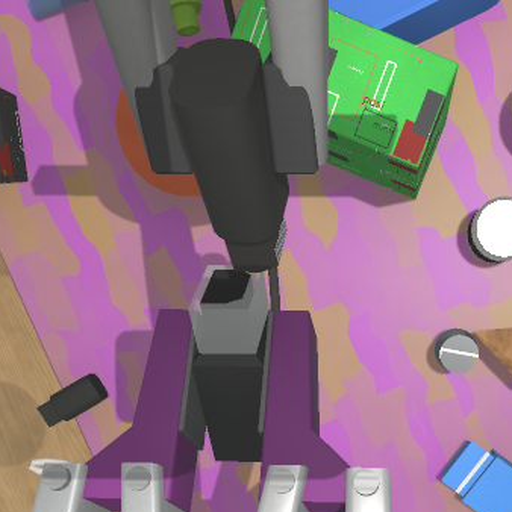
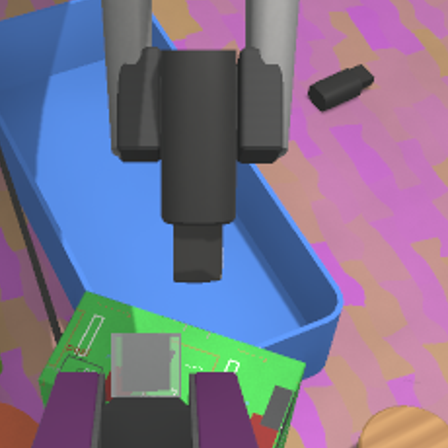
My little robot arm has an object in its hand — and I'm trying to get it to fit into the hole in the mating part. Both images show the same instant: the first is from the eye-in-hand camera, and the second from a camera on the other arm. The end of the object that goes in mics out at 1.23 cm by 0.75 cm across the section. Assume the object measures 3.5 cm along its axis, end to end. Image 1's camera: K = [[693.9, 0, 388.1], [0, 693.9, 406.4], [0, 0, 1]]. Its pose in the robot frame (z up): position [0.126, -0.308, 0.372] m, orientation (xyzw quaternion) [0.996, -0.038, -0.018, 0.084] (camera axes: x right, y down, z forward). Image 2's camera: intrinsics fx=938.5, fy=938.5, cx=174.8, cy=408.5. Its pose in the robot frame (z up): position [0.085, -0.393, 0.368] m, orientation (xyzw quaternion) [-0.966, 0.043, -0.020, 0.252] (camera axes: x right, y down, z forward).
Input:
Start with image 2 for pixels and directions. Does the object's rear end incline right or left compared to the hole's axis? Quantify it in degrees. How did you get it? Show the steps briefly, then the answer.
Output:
Leading end at [199, 274]
30 mm back along its center line: [199, 81]
If it were straight, that would be at [199, 90]
The difference has a component of 1.5 px left
At about 6.32 px/mm, that's 1.5 / 6.32 = 0.2 mm
Its rear end leans asin(0.2 / 30) = 0° that way
=> 0°
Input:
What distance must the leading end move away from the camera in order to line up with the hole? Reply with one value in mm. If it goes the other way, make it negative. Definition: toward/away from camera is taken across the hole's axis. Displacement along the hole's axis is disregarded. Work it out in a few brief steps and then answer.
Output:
Image 2: leading end at [199, 274], hole at [146, 334]
Image 1: leading end at [262, 247], hole at [227, 286]
Let g be the gap along the axis, d the offset away from image 2's camera, and s the offset to the right in image 2
s ≈ 8.7 mm
In image 2 it looks 9.9 mm out along the axis: 1.0 g - 0.04 d = 9.9
In image 1 it looks 5.8 mm out along the axis: 0.86 g + 0.48 d - 0.16 s = 5.8
Solving: g = 9.8 mm, d = -2.6 mm
=> +2.6
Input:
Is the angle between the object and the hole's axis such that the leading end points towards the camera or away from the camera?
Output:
Away
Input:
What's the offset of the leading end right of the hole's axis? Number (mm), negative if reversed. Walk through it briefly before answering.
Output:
Leading end at [199, 274], hole at [146, 334]
Gap along the axis ≈ 9.8 mm
Pushed straight in, it lands at [198, 334]
Its miss has a component of 52.2 px right
Scale that way ≈ 6.01 px/mm
Offset = 52.2 / 6.01 = 8.7 mm
=> +8.7
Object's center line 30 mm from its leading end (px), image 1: [222, 101]
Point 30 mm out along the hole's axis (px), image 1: [197, 128]
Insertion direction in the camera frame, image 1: [0.01, 0.75, 0.66]
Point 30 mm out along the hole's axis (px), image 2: [146, 154]
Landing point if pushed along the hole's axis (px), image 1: [269, 294]
